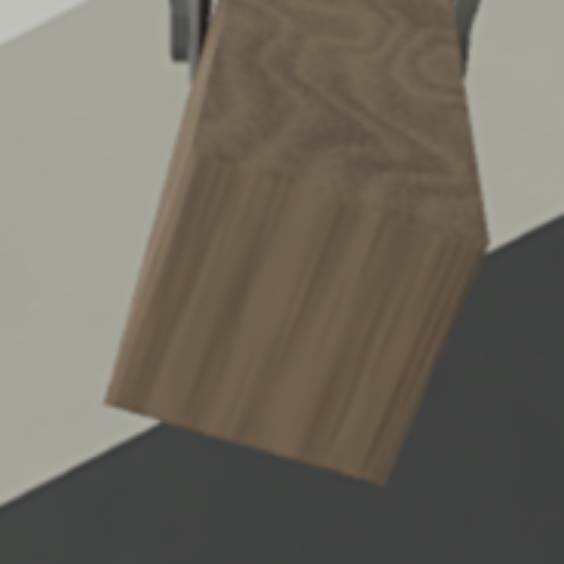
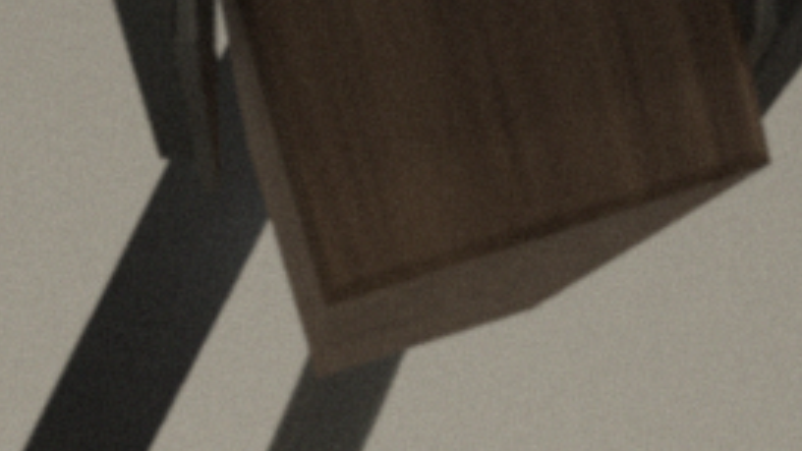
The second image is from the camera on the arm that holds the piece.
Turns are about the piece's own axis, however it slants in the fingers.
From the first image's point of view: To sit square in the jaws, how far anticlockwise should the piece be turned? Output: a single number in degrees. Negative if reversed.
16
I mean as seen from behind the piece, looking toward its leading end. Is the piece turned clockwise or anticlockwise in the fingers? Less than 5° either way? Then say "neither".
anticlockwise
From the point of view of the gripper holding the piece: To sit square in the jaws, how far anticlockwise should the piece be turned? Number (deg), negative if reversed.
-16
